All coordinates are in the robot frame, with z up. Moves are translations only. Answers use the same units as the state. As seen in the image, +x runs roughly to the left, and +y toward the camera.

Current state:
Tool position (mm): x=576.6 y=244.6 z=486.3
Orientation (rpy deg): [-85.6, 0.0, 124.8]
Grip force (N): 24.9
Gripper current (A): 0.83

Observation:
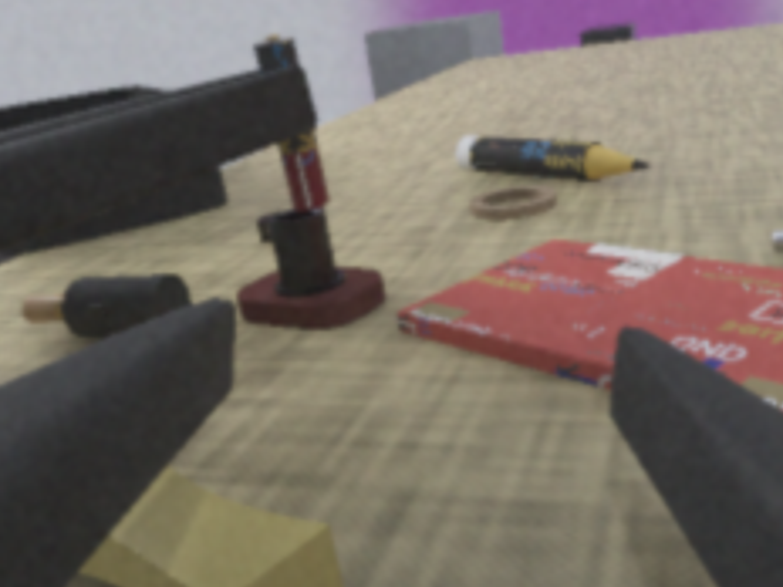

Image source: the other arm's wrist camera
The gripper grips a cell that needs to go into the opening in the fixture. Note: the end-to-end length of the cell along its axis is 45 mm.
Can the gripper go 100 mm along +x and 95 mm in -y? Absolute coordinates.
x=676.6 y=149.6 z=486.3
